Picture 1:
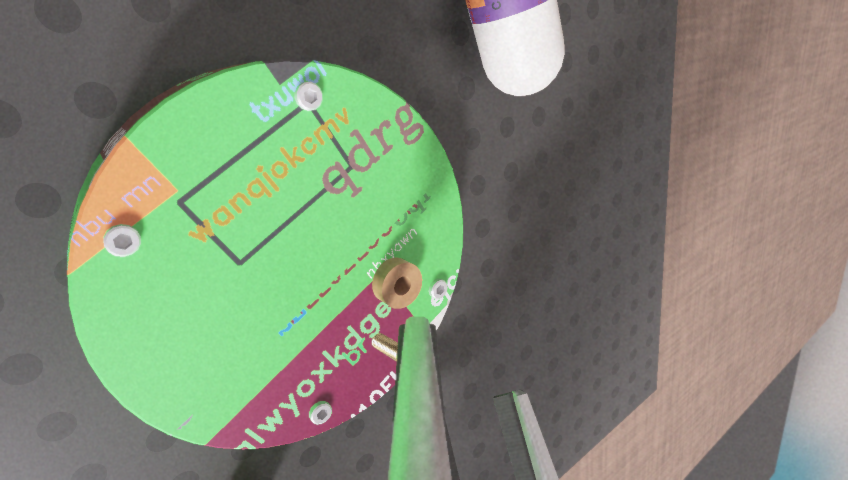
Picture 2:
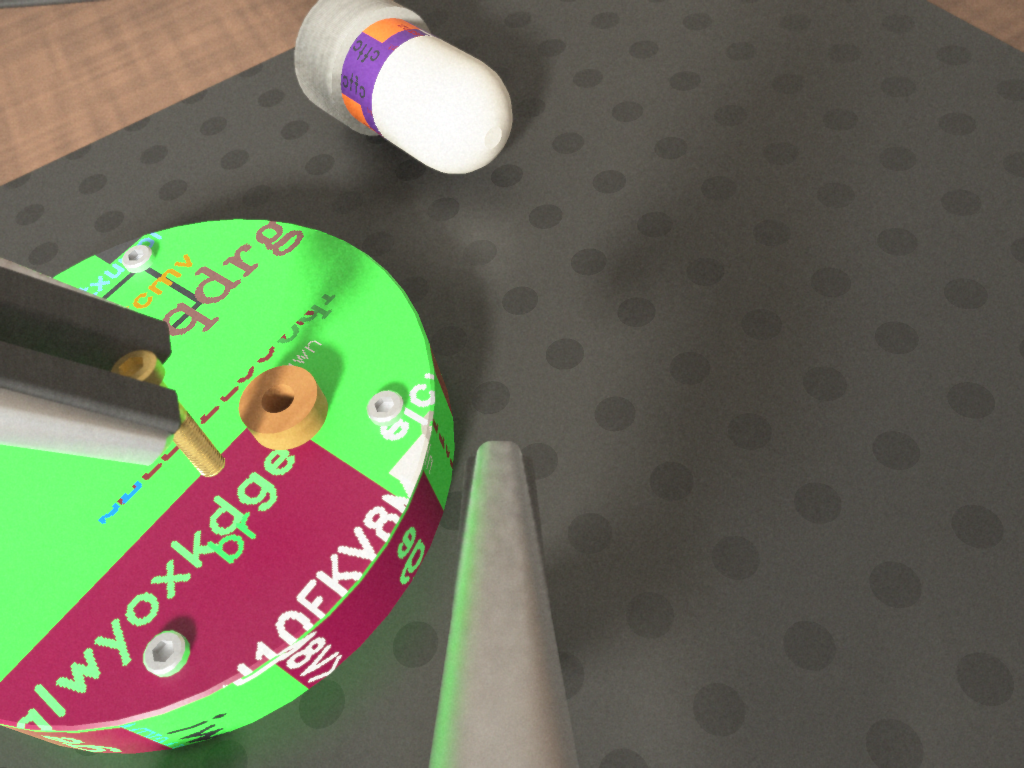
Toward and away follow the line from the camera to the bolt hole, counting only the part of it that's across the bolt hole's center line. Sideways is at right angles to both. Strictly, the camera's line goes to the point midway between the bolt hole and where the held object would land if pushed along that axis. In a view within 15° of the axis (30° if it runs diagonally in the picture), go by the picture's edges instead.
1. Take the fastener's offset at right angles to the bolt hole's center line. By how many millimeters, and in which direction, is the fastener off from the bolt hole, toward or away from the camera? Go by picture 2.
7 mm toward the camera
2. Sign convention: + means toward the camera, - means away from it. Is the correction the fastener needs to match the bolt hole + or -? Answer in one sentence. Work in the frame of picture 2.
The correction is -.
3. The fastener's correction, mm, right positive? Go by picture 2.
14 mm
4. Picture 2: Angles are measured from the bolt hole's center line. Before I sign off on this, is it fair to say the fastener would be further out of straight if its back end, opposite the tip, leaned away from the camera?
Yes
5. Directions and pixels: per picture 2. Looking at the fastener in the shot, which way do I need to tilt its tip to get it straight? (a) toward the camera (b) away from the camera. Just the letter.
b
